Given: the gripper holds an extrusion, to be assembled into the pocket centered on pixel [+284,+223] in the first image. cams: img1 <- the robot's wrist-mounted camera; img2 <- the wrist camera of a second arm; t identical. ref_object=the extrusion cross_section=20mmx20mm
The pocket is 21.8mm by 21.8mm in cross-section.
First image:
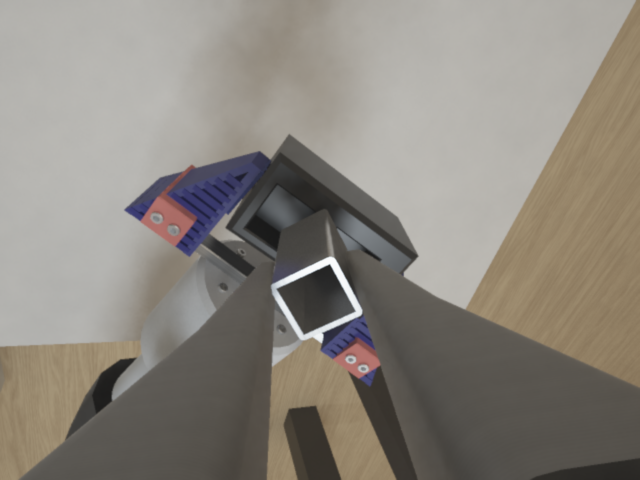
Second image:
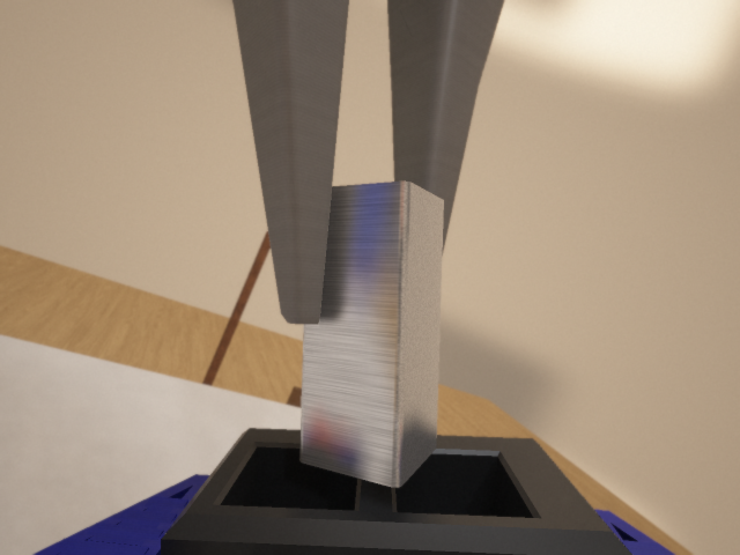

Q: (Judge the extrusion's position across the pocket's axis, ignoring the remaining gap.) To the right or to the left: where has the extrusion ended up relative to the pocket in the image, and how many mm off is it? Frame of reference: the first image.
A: To the right, 12.6 mm
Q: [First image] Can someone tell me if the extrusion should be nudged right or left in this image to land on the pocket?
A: It should be nudged left.
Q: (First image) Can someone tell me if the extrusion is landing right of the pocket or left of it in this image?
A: It's landing right of it.
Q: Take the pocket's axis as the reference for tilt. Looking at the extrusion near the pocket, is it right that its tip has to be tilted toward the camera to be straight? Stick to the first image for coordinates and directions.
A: Yes
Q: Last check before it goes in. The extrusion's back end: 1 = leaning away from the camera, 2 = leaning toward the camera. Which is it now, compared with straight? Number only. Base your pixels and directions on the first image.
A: 2
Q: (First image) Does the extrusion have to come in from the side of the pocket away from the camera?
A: Yes
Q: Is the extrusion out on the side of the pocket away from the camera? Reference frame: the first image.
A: Yes
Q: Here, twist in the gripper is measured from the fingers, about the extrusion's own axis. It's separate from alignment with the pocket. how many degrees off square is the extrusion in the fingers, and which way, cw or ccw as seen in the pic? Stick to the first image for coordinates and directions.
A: 20° ccw
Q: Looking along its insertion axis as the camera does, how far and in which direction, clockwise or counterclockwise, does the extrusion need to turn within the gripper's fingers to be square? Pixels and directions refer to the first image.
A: It needs to turn 20° clockwise in the fingers.
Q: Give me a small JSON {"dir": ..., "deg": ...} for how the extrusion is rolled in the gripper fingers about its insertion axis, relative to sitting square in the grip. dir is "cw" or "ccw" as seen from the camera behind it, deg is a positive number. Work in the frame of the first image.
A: {"dir": "ccw", "deg": 20}
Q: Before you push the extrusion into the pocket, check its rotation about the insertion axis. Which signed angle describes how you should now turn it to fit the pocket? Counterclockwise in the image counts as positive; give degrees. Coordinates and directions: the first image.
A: +26°
